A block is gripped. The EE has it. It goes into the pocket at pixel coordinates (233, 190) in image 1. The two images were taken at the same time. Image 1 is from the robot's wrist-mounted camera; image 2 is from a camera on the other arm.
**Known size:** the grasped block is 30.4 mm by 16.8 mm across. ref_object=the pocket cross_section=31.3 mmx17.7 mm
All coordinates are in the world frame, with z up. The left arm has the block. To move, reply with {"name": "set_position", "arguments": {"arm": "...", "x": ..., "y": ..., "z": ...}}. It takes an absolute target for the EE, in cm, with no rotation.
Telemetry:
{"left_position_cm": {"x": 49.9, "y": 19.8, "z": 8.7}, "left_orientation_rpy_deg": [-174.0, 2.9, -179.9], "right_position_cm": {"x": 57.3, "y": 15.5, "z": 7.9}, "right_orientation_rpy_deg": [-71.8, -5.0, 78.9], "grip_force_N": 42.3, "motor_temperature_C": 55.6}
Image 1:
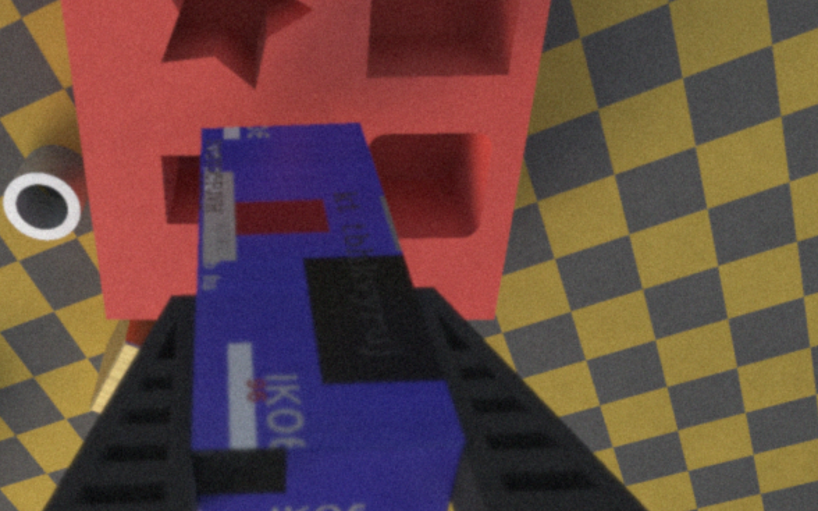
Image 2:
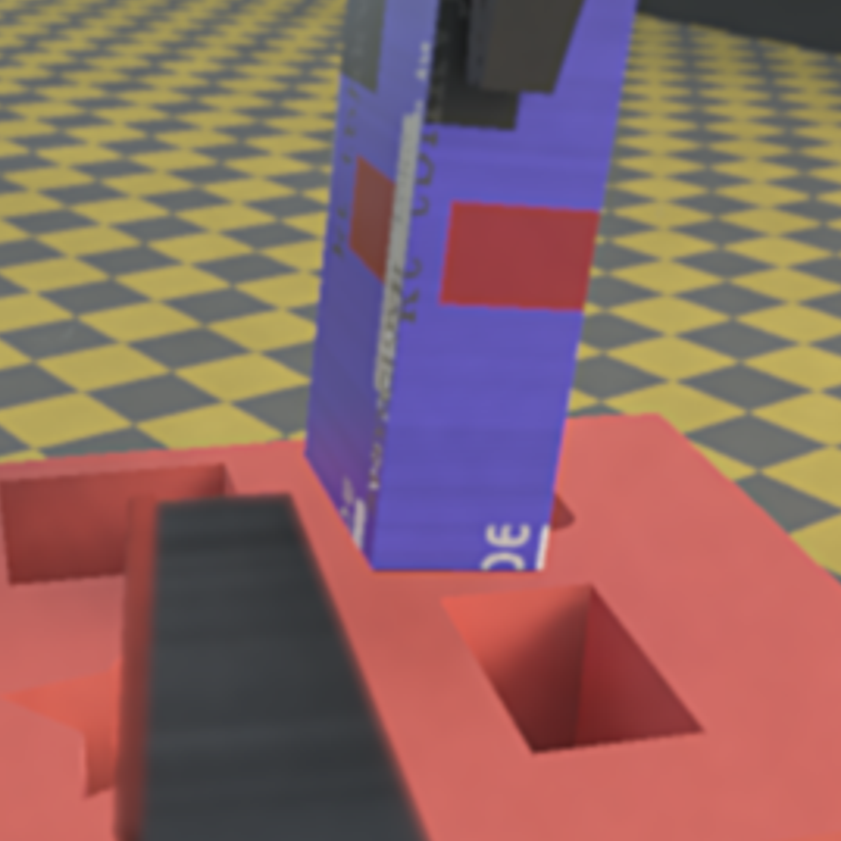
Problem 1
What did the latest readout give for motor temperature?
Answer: 55.6 C

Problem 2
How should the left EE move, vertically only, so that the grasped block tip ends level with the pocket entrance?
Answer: {"name": "set_position", "arguments": {"arm": "left", "x": 49.9, "y": 19.8, "z": 7.4}}
